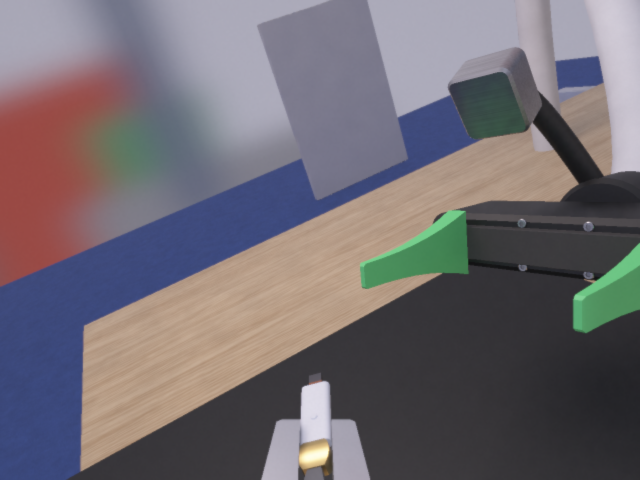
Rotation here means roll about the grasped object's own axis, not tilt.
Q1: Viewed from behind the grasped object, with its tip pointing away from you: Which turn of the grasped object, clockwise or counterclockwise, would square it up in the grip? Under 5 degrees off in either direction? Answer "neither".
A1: clockwise

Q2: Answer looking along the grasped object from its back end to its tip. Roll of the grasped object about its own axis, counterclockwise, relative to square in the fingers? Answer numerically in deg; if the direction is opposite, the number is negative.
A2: 18
